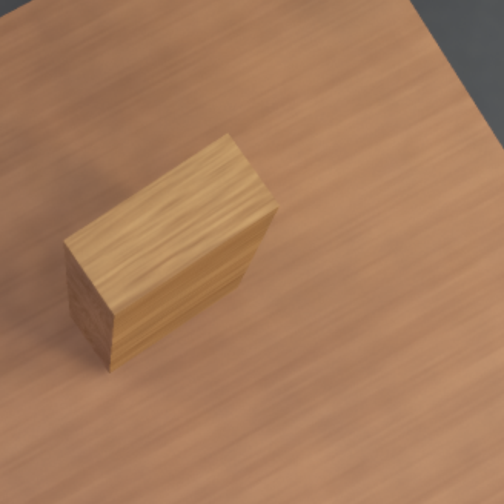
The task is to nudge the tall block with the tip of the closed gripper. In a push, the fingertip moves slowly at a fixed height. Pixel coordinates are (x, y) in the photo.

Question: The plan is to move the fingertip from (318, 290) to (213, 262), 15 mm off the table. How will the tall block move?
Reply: It slides, and turns counterclockwise by about 15° (seen from above).
